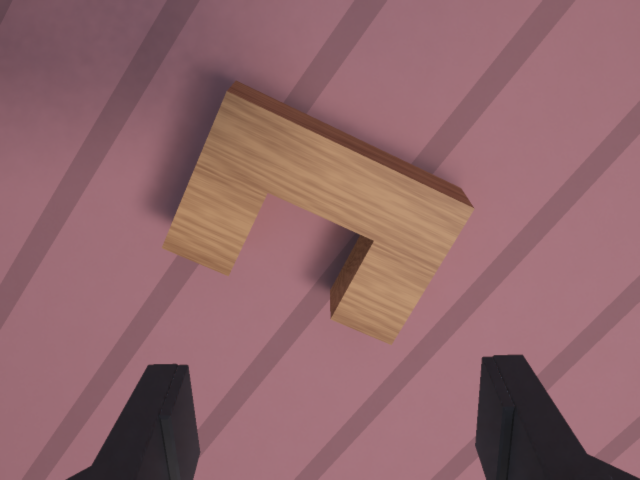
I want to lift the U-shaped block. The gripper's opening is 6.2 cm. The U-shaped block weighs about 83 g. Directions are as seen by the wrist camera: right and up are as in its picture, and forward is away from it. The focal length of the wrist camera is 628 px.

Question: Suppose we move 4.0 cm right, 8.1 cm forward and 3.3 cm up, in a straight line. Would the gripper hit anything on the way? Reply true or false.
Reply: false
